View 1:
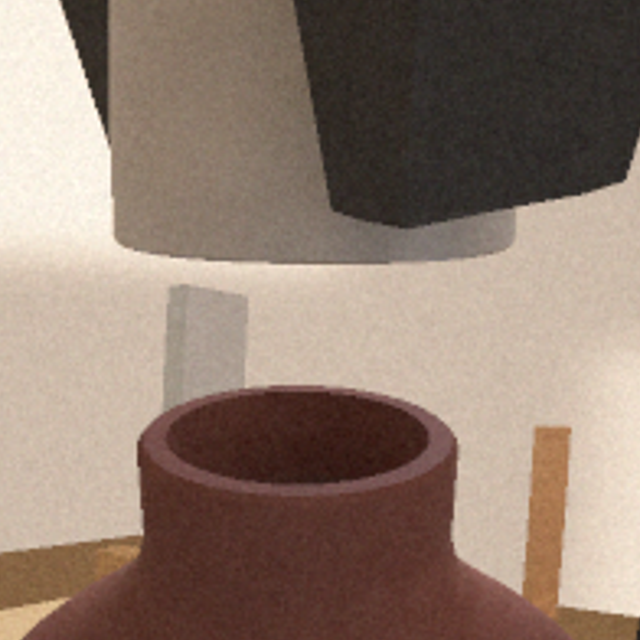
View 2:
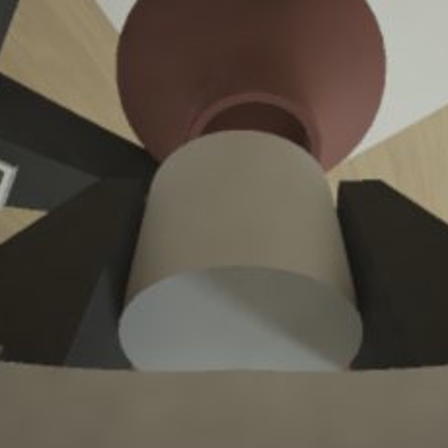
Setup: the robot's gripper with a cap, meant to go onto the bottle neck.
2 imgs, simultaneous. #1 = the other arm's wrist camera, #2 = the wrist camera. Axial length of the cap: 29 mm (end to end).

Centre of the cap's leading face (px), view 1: (314, 233)
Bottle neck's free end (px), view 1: (297, 431)
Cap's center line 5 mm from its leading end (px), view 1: (314, 169)
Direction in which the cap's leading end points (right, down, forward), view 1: [-0.01, 0.93, 0.37]
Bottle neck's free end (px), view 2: (254, 152)
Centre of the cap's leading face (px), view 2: (240, 207)
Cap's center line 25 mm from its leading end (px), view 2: (240, 324)
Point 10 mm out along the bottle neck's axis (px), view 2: (255, 182)
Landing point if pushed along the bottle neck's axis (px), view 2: (240, 152)
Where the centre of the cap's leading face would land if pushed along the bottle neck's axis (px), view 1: (312, 440)
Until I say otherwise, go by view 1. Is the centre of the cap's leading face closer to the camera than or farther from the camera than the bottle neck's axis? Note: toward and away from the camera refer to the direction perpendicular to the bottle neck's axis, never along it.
Closer
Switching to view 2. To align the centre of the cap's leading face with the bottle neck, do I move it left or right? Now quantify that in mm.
Right, 2.6 mm
